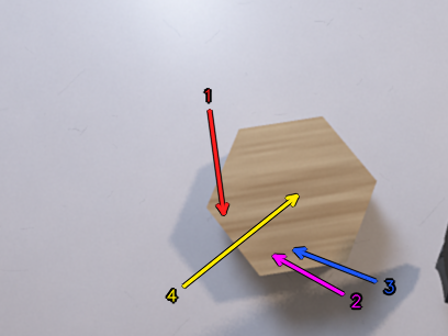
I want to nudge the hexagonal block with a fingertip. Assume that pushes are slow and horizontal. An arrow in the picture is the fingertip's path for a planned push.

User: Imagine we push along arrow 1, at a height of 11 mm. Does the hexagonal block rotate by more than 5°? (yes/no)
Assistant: yes

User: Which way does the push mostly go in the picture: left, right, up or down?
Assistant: down

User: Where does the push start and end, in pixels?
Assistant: From [209, 110] to [223, 213]
